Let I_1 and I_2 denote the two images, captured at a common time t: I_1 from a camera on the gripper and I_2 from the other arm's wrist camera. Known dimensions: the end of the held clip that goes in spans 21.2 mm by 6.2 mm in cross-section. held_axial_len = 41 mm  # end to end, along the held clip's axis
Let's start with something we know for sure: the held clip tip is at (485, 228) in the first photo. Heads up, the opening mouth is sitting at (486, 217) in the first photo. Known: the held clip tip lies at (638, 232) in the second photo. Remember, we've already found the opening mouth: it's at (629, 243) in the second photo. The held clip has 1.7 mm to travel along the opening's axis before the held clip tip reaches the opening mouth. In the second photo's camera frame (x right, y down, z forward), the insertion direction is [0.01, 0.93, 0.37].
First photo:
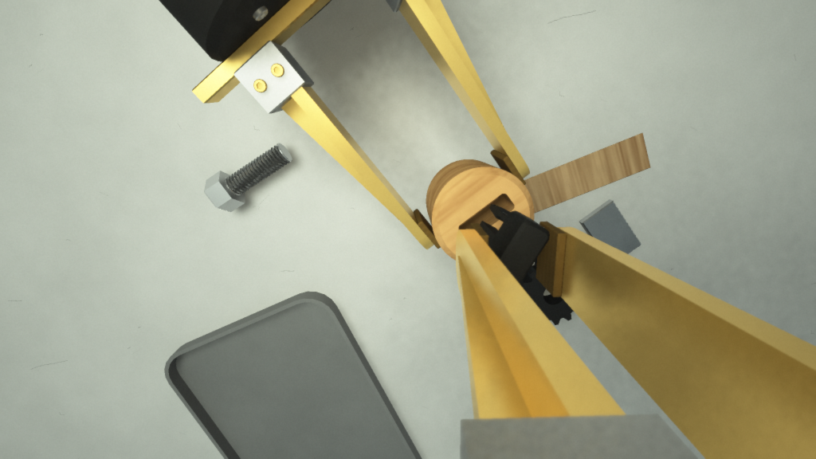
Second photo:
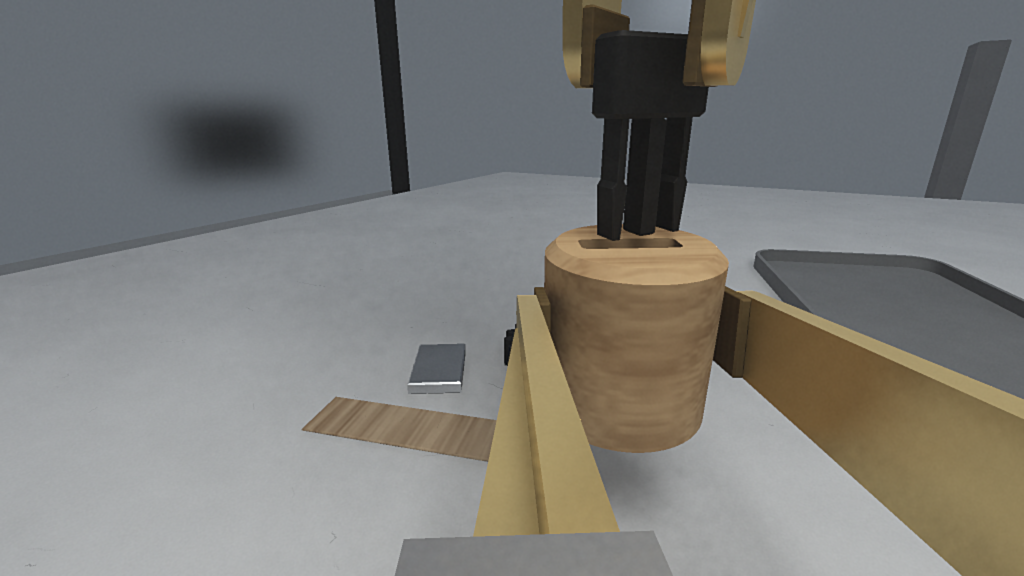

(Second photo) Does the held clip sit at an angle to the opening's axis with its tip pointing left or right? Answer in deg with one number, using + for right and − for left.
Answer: 0

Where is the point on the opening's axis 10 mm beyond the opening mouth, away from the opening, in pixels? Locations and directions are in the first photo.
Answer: (492, 223)

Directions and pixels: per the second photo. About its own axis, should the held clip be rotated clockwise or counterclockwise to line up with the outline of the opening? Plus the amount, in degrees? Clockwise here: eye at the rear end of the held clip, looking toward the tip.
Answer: Clockwise, 24°

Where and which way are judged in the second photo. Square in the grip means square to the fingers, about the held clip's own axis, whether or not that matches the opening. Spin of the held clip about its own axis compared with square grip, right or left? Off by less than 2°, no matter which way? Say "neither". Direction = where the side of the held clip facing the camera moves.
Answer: Left

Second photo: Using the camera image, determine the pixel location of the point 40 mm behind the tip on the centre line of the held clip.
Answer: (656, 38)

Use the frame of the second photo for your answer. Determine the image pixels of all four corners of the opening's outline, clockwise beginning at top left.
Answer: (576, 239), (673, 237), (685, 247), (582, 249)

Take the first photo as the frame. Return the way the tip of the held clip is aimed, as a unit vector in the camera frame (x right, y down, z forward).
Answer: [-0.01, -0.25, 0.97]

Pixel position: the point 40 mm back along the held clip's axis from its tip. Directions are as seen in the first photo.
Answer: (515, 263)

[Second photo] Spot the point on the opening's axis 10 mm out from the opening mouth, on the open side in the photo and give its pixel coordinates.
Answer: (633, 199)

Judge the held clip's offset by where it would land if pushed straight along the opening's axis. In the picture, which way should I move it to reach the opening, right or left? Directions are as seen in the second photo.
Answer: left

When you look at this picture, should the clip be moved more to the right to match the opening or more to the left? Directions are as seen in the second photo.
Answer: left

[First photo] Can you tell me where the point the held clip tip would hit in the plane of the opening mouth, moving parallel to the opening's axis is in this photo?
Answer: (484, 227)

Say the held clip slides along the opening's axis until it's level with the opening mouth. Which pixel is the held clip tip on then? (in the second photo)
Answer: (637, 239)

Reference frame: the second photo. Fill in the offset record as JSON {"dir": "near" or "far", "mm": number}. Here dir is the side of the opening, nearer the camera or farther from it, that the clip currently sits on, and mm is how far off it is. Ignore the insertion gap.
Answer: {"dir": "far", "mm": 3.6}

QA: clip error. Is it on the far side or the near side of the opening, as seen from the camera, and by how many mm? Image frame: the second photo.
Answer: Far side, 3.6 mm
